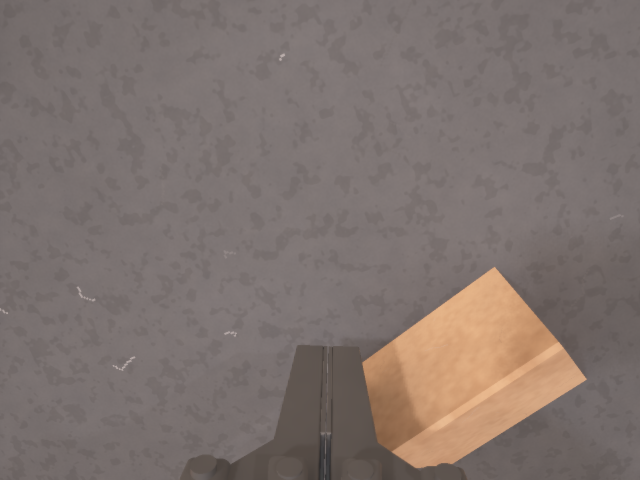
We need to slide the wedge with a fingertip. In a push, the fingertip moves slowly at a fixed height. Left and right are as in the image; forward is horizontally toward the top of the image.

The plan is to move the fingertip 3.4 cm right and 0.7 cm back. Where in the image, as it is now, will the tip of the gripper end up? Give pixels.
(452, 394)

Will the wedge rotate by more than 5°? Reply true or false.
true
